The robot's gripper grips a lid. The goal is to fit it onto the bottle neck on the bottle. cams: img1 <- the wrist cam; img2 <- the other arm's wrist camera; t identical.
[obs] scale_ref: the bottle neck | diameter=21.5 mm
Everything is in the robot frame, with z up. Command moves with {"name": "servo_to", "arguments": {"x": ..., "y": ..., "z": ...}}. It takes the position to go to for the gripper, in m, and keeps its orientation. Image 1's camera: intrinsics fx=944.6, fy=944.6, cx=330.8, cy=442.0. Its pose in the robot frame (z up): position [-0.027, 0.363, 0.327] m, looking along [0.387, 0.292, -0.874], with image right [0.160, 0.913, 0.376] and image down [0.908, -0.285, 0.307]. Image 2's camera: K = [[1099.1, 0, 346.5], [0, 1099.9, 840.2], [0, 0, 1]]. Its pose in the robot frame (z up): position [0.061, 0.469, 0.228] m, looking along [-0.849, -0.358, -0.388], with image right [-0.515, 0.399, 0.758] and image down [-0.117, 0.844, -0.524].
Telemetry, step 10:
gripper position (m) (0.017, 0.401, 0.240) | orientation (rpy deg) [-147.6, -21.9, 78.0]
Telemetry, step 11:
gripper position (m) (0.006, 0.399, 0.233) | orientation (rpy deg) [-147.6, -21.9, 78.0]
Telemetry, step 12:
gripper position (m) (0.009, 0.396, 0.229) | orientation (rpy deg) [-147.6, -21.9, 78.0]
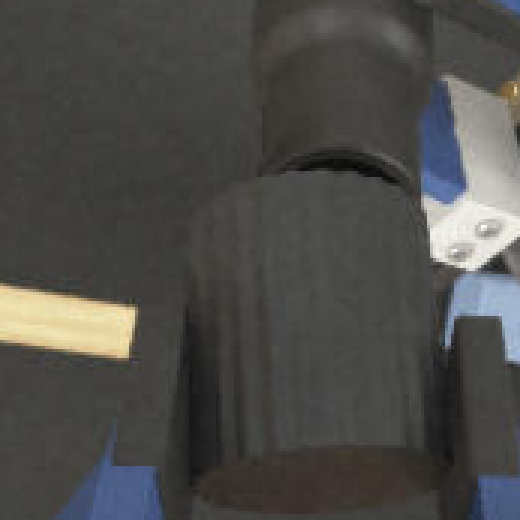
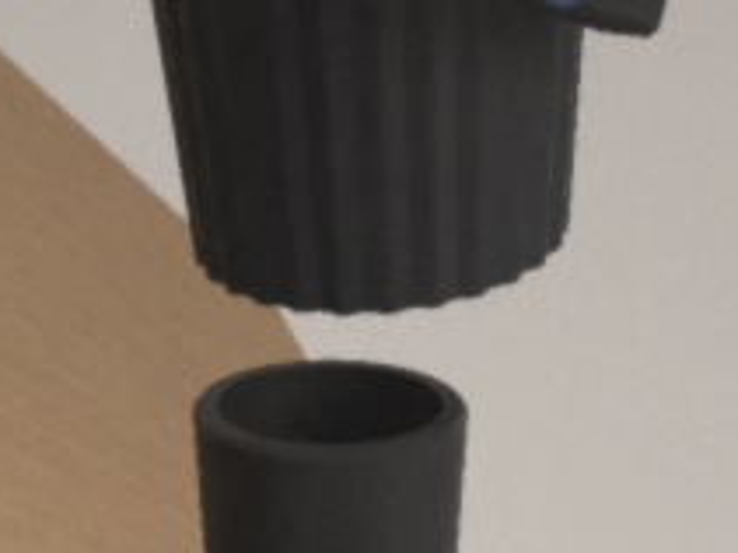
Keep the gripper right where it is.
{"name": "servo_to", "arguments": {"x": 0.009, "y": 0.396, "z": 0.229}}
